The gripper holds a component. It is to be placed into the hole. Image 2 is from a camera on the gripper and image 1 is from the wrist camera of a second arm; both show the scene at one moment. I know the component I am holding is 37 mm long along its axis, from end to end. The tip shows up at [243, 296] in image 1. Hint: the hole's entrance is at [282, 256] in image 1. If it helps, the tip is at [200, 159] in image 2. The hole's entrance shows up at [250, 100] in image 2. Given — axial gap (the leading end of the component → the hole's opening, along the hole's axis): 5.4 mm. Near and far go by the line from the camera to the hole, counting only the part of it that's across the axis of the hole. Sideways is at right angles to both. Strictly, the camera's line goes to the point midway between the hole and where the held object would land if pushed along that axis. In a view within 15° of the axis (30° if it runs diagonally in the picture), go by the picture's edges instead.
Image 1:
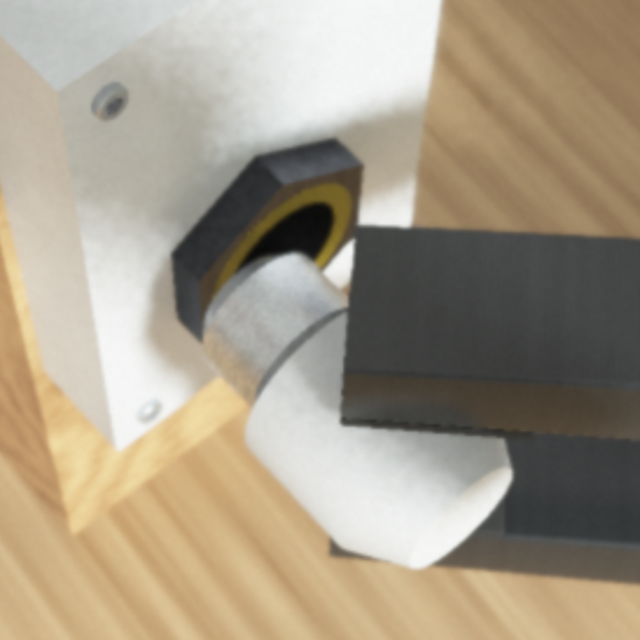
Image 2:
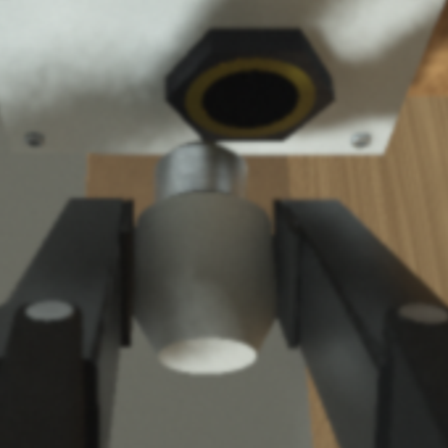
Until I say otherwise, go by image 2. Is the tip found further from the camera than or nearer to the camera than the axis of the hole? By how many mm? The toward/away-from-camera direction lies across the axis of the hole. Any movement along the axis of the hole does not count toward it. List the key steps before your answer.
Image 2: tip at [200, 159], hole at [250, 100]
Image 1: tip at [243, 296], hole at [282, 256]
Let g be the gap along the axis, d the offset away from image 2's camera, and s the offset to the right in image 2
s ≈ -9.3 mm
In image 2 it looks 9.9 mm out along the axis: 0.79 g + 0.61 d + 0.03 s = 9.9
In image 1 it looks 6.4 mm across the axis (down is positive): 0.95 d + 0.31 s = 6.4
Solving: g = 5.3 mm, d = 9.8 mm
So: Further, 9.8 mm
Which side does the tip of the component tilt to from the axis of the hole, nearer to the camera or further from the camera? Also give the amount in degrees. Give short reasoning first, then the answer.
If it were straight, the component would be seen about 57° from end-on
It's seen about 57° from end-on
Its rear end leans 57 - 57 = 0°
So: 0°
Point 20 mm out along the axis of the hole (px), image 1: [392, 365]
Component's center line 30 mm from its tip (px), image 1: [419, 475]
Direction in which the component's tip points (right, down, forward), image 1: [-0.66, -0.69, 0.31]
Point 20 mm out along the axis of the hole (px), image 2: [257, 199]
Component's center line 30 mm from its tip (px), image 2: [205, 315]
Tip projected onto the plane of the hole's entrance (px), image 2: [199, 135]
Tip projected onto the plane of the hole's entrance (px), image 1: [214, 266]
